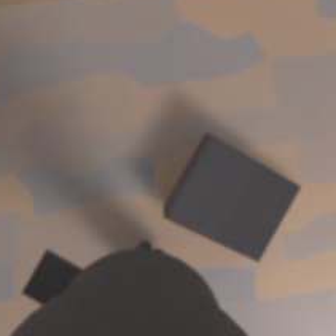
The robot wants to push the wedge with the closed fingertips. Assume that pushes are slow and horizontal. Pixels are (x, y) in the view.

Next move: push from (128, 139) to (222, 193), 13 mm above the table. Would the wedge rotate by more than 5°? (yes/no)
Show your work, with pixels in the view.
In the view, it goes mostly right.
The center of mass is at (220, 191).
The push's line passes through the center of mass.
Pushing right, through the center of mass, slides it with almost no turn.
Answer: no
